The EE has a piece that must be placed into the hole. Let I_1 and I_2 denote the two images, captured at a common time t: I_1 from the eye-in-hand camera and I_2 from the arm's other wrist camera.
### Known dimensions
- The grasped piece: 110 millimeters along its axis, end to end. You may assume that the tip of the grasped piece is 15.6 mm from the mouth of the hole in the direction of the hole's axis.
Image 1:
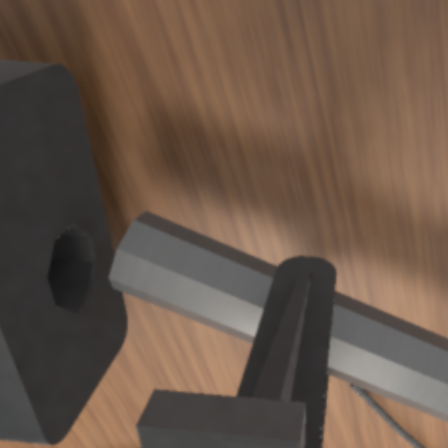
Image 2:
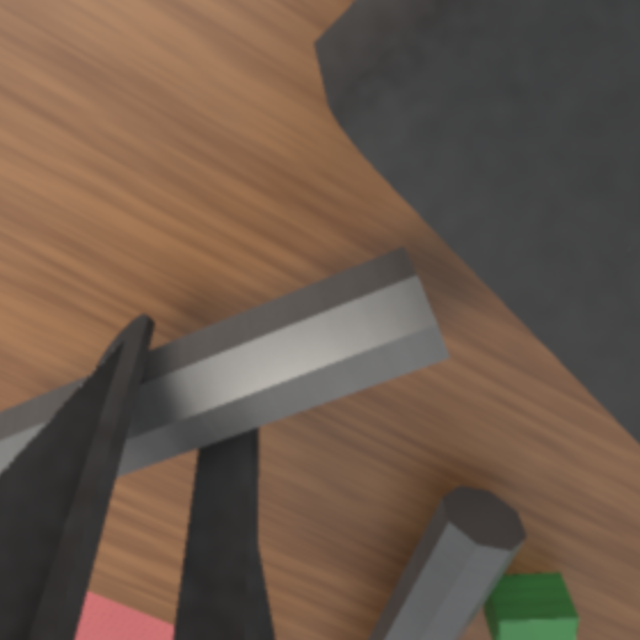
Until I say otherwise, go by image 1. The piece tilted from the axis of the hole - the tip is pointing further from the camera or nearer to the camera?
Nearer
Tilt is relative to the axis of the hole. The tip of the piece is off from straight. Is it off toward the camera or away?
toward
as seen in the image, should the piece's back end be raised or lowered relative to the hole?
it should be raised.
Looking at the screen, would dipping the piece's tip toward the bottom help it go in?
Yes
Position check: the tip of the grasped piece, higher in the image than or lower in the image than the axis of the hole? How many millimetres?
7 mm higher
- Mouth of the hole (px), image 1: (74, 269)
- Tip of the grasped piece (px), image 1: (129, 249)
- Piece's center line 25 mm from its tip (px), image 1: (211, 283)
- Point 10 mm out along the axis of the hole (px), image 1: (108, 272)
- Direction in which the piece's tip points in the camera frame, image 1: [-0.91, -0.39, -0.12]
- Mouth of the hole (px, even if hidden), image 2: (483, 240)
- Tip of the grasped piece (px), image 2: (426, 302)
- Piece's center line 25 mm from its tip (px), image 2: (305, 349)
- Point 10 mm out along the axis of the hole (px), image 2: (436, 275)
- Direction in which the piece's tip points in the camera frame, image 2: [0.89, -0.36, -0.27]
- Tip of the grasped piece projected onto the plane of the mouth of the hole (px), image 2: (496, 250)
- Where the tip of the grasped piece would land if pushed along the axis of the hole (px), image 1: (76, 245)
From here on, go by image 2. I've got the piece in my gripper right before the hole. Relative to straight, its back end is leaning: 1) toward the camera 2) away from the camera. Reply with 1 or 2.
1
